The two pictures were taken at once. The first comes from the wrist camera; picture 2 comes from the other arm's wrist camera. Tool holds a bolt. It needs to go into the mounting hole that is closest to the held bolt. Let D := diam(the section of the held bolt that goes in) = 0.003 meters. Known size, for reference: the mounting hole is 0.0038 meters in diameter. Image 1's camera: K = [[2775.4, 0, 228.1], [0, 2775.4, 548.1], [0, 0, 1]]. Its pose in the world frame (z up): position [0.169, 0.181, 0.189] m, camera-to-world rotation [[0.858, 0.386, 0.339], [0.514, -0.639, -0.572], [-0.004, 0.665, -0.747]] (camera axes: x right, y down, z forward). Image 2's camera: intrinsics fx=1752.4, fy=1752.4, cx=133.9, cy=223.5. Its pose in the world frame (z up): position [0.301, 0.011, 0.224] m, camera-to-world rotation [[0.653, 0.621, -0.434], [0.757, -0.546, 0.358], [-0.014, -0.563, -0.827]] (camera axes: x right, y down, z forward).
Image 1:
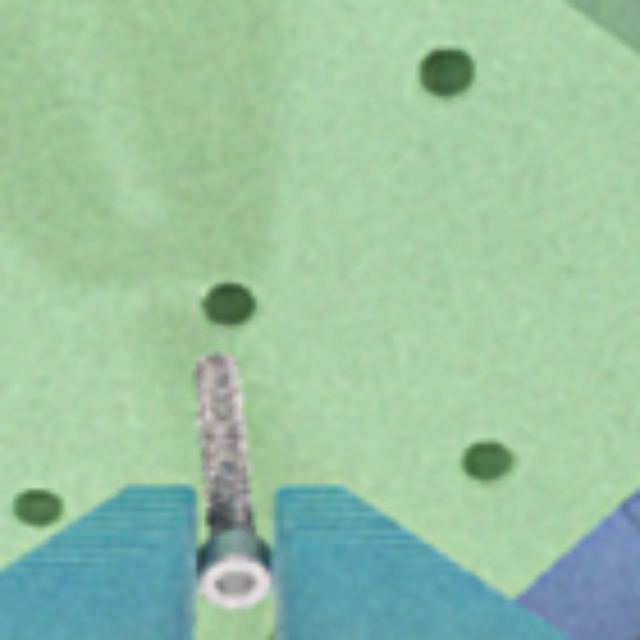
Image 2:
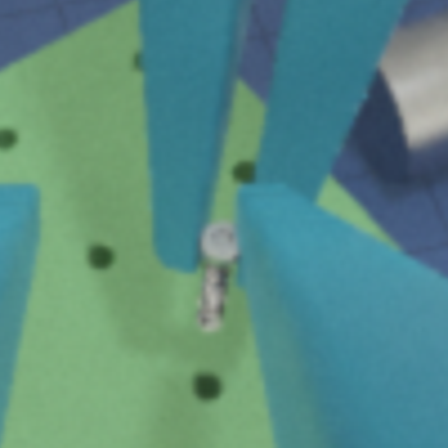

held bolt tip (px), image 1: (216, 368)
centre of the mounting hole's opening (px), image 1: (229, 308)
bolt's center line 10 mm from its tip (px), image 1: (225, 474)
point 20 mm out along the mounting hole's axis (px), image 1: (228, 499)
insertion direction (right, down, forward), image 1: [0.00, -0.67, 0.75]
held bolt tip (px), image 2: (209, 319)
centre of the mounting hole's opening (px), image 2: (207, 385)
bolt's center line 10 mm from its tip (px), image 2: (215, 279)
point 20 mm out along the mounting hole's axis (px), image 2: (210, 298)
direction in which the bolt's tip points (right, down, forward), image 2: [-0.03, 0.50, 0.87]
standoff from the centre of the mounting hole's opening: 10 mm
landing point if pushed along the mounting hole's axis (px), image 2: (207, 363)
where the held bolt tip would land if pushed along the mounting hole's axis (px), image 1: (217, 273)

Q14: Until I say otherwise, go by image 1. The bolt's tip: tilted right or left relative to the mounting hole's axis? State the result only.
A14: left

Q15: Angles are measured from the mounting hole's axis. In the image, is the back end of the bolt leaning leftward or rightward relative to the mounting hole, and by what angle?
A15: Rightward, 4.0°

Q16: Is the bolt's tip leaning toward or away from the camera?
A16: It's leaning toward the camera.

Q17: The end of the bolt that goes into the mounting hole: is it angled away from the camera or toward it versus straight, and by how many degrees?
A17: Toward the camera, 3.4°

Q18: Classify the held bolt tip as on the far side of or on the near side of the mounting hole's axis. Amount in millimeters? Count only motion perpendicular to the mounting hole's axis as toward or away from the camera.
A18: 3 mm to the near side

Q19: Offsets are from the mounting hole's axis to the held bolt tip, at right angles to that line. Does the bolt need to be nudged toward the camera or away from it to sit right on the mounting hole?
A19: Away from it

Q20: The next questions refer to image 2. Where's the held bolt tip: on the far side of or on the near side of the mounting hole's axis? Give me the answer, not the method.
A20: far side

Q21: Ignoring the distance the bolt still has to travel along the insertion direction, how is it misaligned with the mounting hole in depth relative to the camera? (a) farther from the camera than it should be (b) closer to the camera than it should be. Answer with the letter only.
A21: a
